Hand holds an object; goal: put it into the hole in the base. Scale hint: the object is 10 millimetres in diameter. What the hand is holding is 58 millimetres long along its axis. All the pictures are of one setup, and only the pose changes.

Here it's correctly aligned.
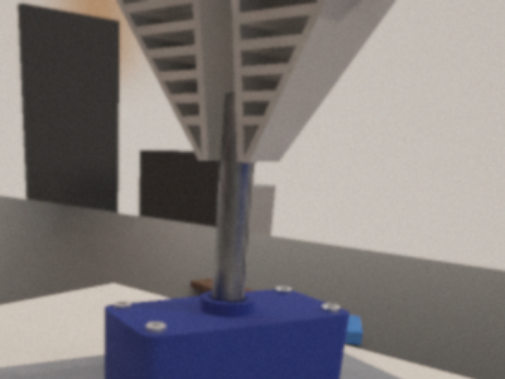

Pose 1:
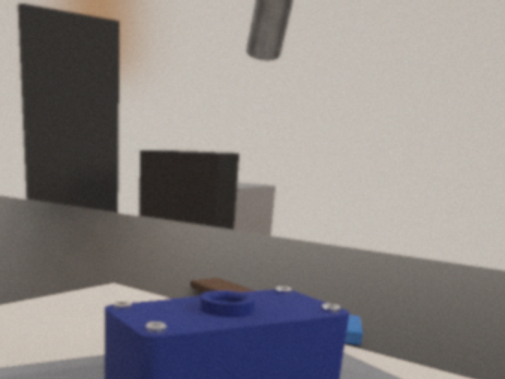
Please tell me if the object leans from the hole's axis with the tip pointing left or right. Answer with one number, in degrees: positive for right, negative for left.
-7
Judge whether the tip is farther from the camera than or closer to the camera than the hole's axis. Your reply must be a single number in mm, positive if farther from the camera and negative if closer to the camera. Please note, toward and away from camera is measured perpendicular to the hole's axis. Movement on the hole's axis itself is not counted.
7
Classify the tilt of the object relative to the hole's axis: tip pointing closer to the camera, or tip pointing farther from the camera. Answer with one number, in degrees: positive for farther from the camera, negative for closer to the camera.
31
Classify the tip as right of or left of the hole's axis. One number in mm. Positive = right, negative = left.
5

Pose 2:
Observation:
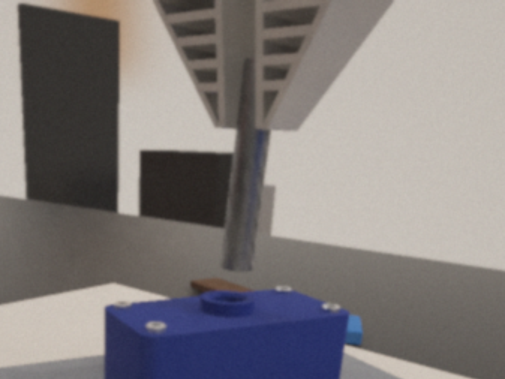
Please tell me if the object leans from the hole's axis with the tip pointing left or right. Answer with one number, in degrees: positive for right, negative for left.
-3
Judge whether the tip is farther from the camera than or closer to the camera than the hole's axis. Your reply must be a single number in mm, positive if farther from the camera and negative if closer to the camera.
3
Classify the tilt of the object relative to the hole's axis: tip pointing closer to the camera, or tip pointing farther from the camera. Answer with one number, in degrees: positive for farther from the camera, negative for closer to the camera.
2
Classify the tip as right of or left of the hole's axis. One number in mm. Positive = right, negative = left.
2

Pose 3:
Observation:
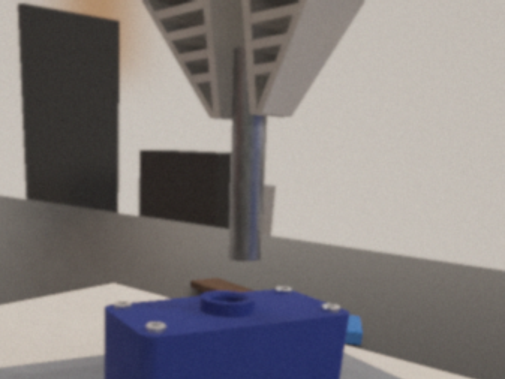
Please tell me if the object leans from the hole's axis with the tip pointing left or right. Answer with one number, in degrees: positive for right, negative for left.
3
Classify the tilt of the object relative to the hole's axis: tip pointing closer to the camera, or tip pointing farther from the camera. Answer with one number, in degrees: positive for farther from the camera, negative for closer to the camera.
-3
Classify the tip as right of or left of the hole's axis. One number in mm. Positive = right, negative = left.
4

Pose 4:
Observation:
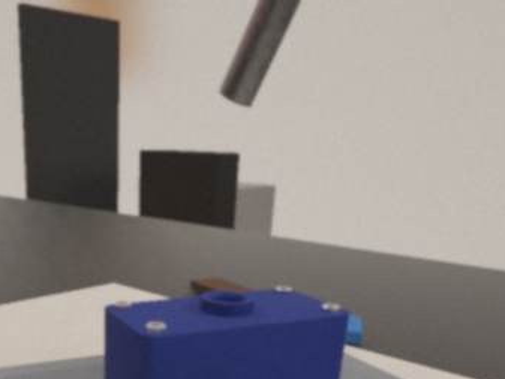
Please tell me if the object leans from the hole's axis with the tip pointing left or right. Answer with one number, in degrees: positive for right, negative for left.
-22
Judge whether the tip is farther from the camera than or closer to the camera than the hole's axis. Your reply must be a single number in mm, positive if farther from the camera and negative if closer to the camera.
-3
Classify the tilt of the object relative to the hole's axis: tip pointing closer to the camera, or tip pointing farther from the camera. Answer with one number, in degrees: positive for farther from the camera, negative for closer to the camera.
18
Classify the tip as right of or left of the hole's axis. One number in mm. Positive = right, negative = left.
-2

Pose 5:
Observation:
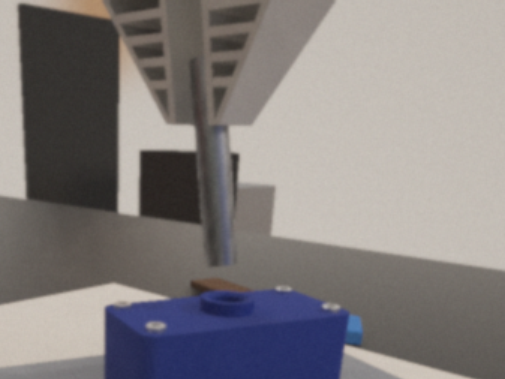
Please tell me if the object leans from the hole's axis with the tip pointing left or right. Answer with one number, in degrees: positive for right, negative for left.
8
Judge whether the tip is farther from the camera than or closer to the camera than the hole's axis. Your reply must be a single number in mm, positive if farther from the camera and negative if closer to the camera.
-1
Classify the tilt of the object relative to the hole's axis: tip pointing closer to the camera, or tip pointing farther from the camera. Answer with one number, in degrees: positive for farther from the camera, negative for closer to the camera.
-6
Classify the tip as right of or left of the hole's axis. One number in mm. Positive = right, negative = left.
-3

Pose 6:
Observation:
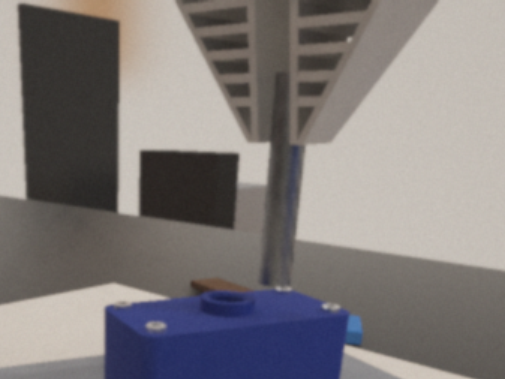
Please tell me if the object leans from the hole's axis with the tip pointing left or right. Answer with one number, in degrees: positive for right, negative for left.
0
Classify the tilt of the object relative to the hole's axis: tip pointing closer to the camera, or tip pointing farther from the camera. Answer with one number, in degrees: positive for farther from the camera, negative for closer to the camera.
2
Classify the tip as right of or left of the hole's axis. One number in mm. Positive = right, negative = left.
14

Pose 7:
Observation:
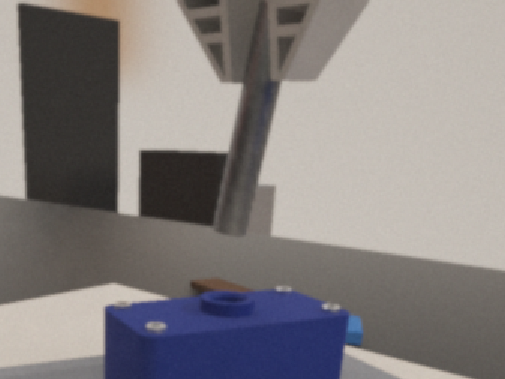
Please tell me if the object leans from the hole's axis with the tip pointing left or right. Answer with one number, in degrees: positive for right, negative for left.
-8
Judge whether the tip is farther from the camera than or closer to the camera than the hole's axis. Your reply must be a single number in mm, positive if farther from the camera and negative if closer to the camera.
-4
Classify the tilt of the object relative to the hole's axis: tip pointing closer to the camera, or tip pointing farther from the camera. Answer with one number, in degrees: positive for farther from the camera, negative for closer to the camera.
6
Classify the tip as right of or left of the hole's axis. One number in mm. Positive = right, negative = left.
-1
